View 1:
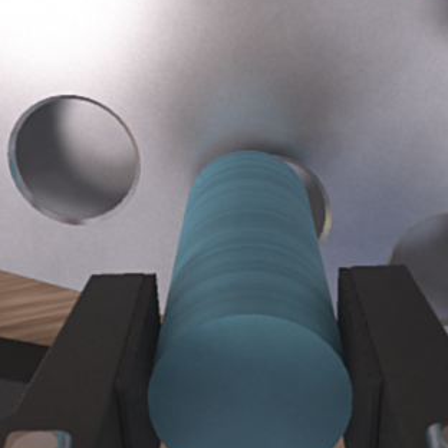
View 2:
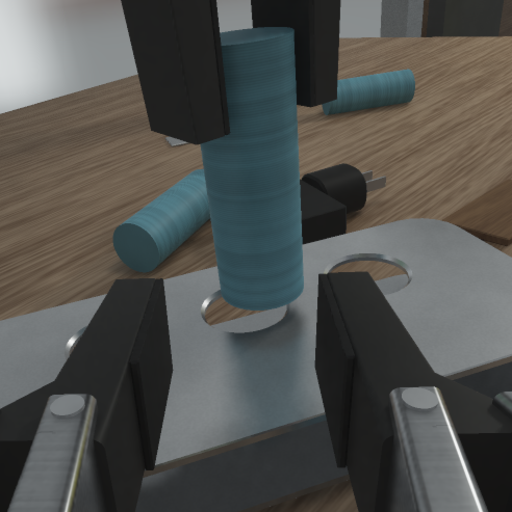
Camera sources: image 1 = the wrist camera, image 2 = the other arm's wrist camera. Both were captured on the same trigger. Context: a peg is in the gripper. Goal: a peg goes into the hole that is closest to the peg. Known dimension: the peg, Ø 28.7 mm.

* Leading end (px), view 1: (247, 210)
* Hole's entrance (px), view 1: (266, 218)
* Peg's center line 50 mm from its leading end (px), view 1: (248, 310)
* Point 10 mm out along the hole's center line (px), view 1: (267, 233)
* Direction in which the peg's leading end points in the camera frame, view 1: [0.03, -0.47, 0.88]
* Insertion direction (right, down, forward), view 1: [0.03, -0.47, 0.88]
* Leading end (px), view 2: (262, 287)
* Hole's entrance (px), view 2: (245, 306)
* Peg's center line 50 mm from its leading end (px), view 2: (249, 143)
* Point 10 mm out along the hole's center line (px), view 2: (242, 282)
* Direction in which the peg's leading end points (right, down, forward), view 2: [0.12, 0.83, 0.55]
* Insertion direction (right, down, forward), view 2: [0.12, 0.83, 0.55]
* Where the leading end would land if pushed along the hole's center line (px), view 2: (263, 306)
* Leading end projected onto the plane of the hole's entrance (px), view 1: (247, 199)
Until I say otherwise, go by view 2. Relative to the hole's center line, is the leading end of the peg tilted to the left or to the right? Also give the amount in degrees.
0.0 degrees
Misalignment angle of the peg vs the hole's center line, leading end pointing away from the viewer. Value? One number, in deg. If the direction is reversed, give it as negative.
0.0
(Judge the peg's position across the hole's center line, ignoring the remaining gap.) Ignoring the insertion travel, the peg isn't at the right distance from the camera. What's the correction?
Move it farther from the camera.
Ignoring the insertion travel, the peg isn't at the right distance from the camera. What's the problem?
It's too close to the camera.
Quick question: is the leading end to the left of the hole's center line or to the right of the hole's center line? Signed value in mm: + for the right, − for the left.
+6.6
